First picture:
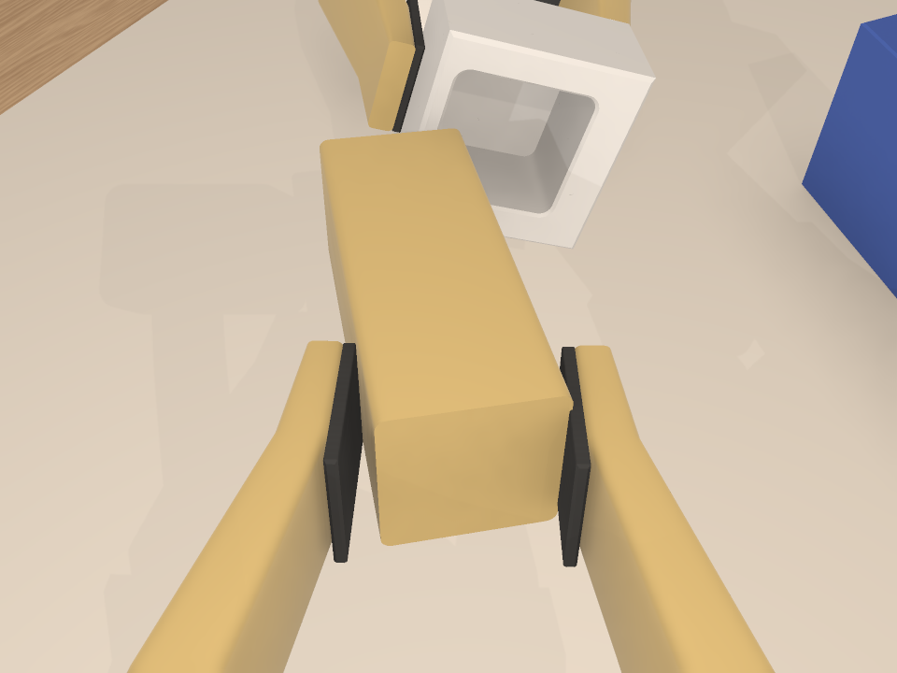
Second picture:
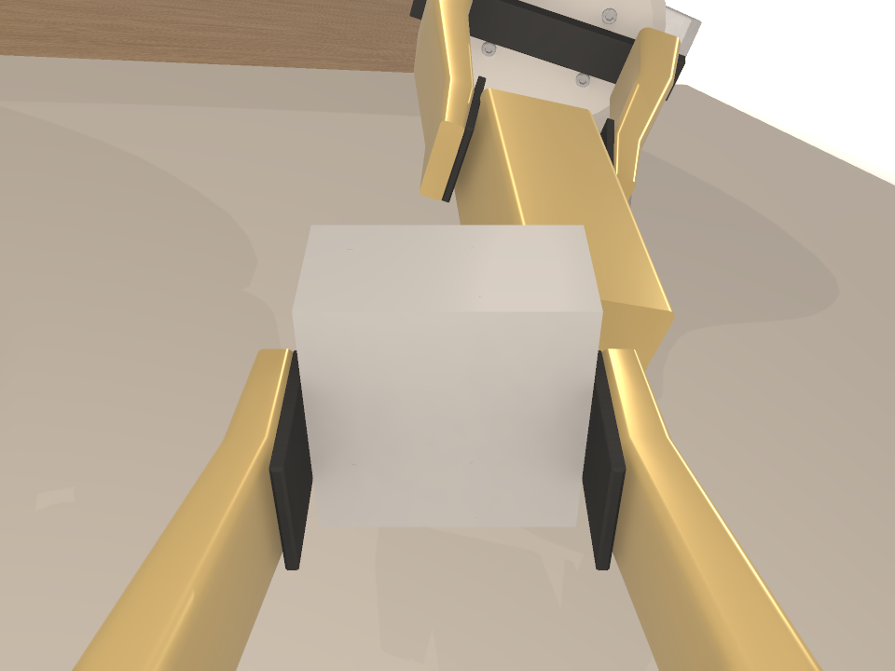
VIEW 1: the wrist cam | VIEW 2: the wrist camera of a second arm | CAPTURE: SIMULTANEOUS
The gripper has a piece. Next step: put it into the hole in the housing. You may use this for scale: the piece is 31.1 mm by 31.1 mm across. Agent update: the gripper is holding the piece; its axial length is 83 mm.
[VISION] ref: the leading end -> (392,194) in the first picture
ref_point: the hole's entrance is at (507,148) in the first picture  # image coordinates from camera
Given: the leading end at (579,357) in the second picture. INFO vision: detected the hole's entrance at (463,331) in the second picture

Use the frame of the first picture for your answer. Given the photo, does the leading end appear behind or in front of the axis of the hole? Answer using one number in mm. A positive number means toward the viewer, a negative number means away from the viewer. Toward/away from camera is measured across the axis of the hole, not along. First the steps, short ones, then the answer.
The first picture: leading end at (392,194), hole at (507,148)
The second picture: leading end at (579,357), hole at (463,331)
Let g be the gap along the axis, d the offset away from the first picture's camera, and s the offset to the right in the first picture
s ≈ -27.5 mm
In the first picture it looks 3.3 mm out along the axis: 0.57 g + 0.82 d + 0.09 s = 3.3
In the second picture it looks -5.9 mm out along the axis: 0.61 g - 0.71 d + 0.35 s = -5.9
Solving: g = 7.9 mm, d = 1.5 mm
Answer: -1.5
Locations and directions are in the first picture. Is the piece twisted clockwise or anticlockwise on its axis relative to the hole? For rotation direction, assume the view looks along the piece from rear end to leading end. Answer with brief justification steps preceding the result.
Across its leading end, its midline runs from (324,201) to (459,188)
Matched to the hole, that would run from (325,186) to (457,203)
So it's rolled about 15° anticlockwise
Answer: anticlockwise
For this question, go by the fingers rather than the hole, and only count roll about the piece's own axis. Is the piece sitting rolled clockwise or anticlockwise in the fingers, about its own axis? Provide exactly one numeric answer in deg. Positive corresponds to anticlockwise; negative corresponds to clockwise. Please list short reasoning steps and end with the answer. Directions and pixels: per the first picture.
Across its leading end, its midline runs from (324,201) to (459,188)
Square in the fingers, that would run from (324,202) to (459,187)
So it's rolled about 0°
Answer: 0
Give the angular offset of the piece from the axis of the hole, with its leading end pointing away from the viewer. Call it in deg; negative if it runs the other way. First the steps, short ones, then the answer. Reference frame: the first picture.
Leading end at (392,194)
50 mm back along its center line: (434,339)
If it were straight, that would be at (406,351)
The difference has a component of 6.0 px toward the viewer
At about 3.75 px/mm, that's 6.0 / 3.75 = 1.6 mm
Its rear end leans asin(1.6 / 50) = 2° that way, so its leading end points away from the viewer
Answer: 2
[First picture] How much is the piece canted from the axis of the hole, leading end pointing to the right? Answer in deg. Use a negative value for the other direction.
-6
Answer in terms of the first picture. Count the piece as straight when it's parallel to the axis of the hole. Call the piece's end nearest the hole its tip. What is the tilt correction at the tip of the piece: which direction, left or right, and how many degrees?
Right, 6°
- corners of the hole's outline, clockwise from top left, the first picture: (459,69), (600,101), (548,217), (419,193)
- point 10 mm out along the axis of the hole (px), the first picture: (513,173)
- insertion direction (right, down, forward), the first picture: [-0.10, -0.70, 0.71]
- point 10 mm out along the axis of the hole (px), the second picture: (462,301)
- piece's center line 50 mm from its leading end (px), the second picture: (540,219)
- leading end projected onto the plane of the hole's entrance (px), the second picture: (583,381)
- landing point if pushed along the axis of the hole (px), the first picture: (390,174)
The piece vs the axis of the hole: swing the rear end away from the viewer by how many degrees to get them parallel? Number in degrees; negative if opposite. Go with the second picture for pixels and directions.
5
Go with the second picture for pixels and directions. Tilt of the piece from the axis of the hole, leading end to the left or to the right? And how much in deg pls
right, 4°
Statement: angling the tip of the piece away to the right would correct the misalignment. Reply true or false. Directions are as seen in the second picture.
false
